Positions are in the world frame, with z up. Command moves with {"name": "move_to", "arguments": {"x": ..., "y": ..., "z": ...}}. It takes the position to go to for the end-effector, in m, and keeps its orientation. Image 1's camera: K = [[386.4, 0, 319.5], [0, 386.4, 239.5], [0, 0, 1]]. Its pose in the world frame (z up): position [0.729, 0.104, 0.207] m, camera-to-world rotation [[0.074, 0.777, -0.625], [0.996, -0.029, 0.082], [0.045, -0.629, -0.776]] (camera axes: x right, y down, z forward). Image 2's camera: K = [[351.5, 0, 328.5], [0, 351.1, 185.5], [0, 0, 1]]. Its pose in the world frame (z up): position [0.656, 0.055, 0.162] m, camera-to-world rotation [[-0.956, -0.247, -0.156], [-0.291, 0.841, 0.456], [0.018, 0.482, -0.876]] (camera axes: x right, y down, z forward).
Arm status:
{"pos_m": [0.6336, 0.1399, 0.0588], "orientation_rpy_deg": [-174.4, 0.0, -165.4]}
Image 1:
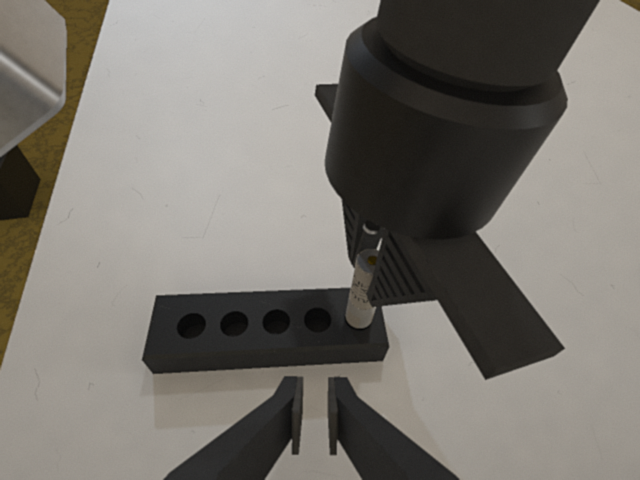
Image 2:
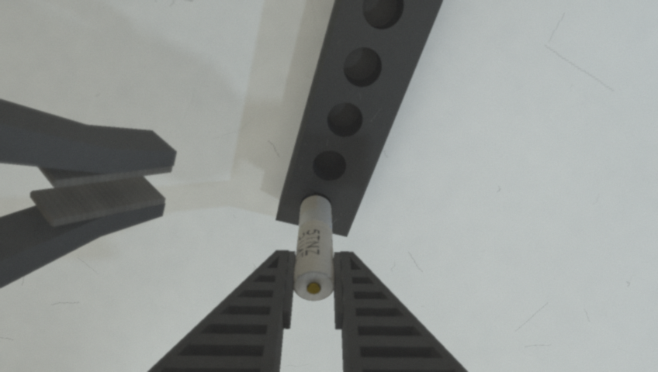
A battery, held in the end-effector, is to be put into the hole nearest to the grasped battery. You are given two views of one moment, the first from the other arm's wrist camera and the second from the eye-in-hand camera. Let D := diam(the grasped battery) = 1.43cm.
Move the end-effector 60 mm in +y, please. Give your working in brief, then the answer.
Now at [0.6336, 0.1399, 0.0588]
Move by [0.0000, 0.0600, 0.0000]
x: 0.6336 + 0.0000 = 0.6336
y: 0.1399 + 0.0600 = 0.1999
z: 0.0588 + 0.0000 = 0.0588
Final answer: {"name": "move_to", "arguments": {"x": 0.6336, "y": 0.1999, "z": 0.0588}}
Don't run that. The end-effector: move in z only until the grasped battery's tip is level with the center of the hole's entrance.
{"name": "move_to", "arguments": {"x": 0.6336, "y": 0.1399, "z": 0.0570}}
